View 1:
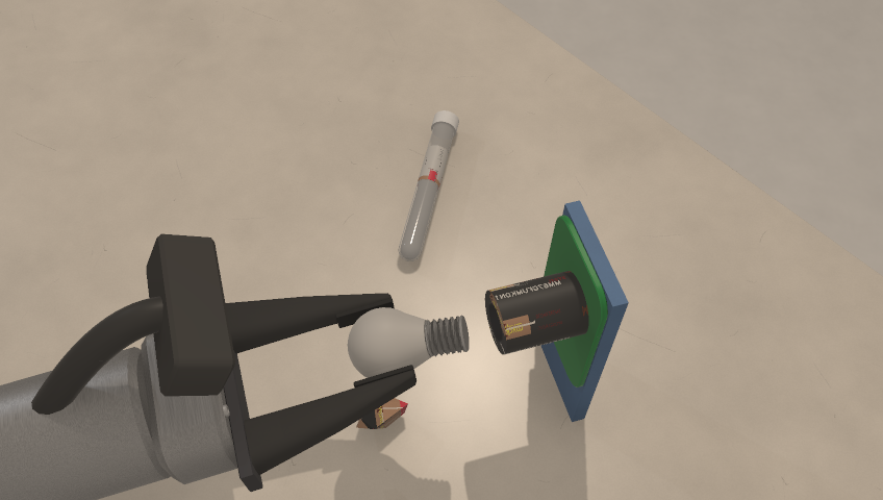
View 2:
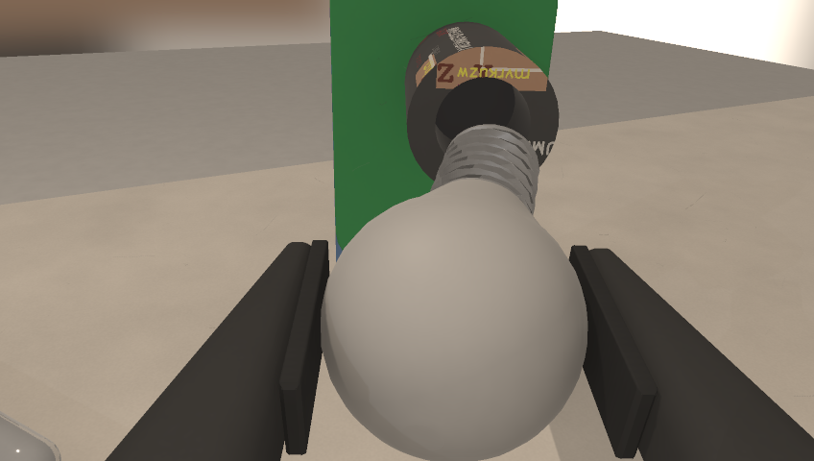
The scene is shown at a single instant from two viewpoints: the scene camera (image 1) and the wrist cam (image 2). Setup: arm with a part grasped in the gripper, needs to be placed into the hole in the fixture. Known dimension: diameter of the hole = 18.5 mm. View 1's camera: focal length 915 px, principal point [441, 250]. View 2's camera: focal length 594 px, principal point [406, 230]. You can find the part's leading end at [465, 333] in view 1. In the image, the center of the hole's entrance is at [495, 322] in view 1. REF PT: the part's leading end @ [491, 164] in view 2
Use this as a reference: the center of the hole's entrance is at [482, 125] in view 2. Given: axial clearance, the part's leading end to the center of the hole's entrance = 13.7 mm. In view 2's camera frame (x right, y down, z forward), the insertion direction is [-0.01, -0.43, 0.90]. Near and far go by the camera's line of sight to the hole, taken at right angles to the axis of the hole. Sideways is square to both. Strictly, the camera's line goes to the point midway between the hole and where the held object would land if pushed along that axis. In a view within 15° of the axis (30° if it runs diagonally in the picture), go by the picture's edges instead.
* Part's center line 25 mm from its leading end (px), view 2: [467, 259]
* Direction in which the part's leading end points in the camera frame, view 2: [0.24, -0.63, 0.74]
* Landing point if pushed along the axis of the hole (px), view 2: [481, 140]
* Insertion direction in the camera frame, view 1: [0.96, -0.22, 0.18]
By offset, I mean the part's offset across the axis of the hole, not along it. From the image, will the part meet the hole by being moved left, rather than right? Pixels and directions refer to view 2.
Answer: No
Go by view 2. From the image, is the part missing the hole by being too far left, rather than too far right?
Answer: Yes
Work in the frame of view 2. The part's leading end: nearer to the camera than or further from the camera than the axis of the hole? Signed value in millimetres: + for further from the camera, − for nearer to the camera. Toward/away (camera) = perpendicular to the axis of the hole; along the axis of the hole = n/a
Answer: 2.7
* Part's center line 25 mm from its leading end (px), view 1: [411, 341]
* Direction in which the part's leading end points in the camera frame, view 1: [0.97, -0.15, -0.17]
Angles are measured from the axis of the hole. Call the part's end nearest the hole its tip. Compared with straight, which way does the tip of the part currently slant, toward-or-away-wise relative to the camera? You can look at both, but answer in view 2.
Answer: Toward the camera
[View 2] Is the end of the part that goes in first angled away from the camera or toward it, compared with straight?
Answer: toward
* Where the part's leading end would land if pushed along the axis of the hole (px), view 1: [494, 325]
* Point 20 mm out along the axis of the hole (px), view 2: [498, 158]
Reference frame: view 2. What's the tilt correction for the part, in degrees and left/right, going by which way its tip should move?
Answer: 20° left
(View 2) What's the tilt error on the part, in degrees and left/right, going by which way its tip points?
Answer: 20° right
